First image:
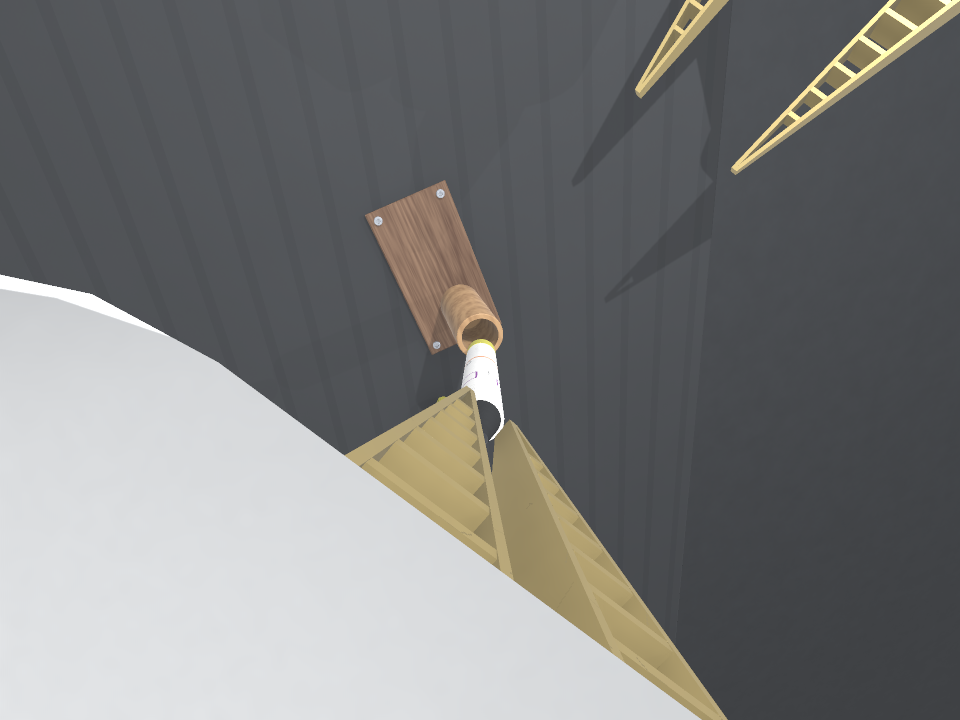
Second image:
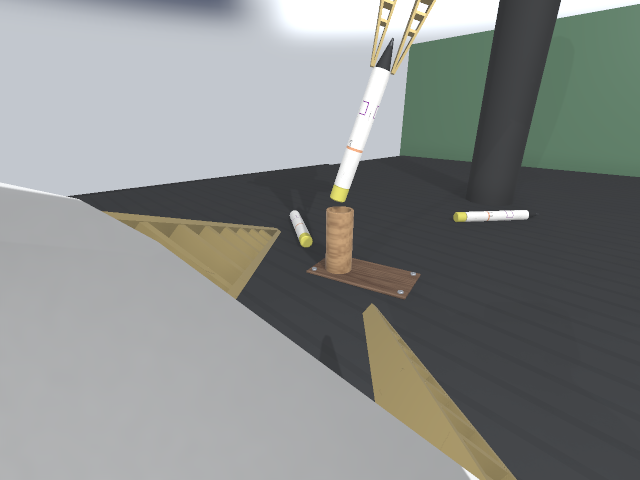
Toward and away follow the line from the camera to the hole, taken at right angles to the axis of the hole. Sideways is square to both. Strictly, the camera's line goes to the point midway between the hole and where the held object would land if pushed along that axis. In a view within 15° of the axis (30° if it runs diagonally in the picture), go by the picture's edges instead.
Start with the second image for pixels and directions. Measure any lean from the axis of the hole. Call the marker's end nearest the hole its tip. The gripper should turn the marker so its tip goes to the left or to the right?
So the tip goes to the right.

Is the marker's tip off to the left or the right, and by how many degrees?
The left, 17°

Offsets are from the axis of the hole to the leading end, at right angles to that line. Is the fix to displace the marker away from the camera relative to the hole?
No

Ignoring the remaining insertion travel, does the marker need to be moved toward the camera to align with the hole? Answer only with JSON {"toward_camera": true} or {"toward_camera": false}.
{"toward_camera": true}

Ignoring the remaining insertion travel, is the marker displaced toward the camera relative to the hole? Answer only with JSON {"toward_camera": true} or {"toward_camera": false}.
{"toward_camera": false}

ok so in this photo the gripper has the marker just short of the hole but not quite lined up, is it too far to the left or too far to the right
too far to the left

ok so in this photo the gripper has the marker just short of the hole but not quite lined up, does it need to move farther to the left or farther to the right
farther to the right
